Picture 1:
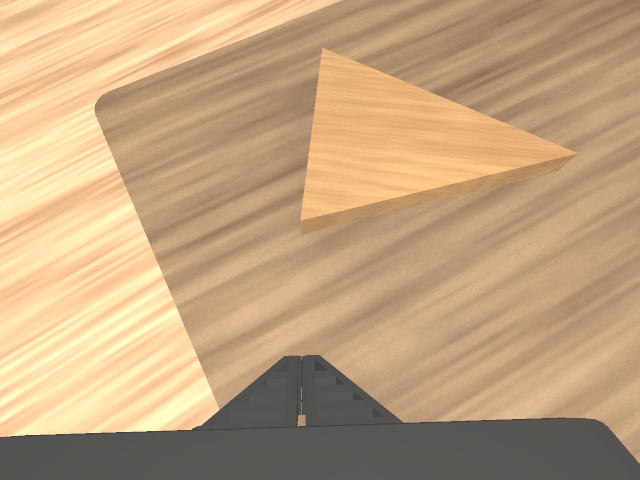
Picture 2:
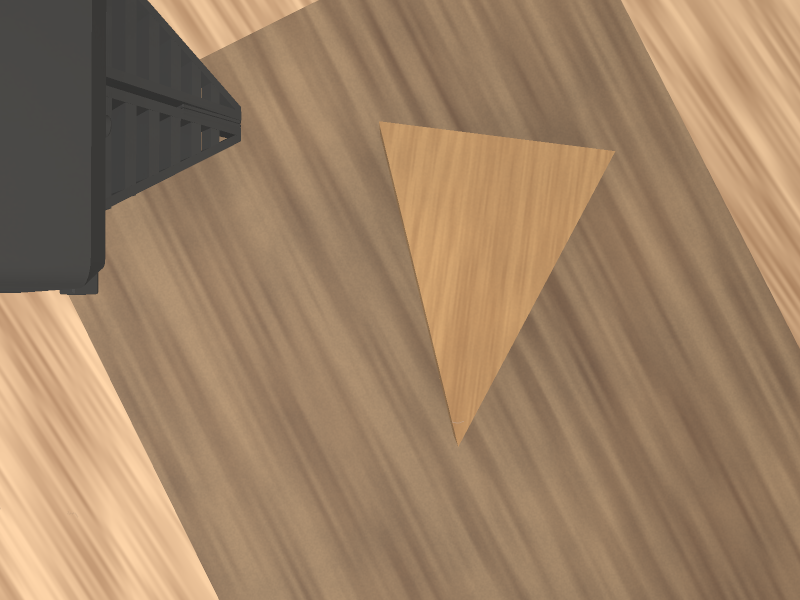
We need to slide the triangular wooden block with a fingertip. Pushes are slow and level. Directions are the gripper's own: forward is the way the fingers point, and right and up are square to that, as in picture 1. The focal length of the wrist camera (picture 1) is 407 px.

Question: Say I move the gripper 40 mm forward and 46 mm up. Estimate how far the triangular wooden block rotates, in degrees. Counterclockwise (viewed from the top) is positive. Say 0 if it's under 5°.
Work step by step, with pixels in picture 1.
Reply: The push goes from (302, 361) to (298, 185).
In picture 1, it goes mostly up.
The center of mass is at (396, 145). Projected to the push's height, it's at (398, 141).
The push's line passes left of the center of mass.
Pushing up, left of the center of mass, turns it clockwise.
Answer: -12
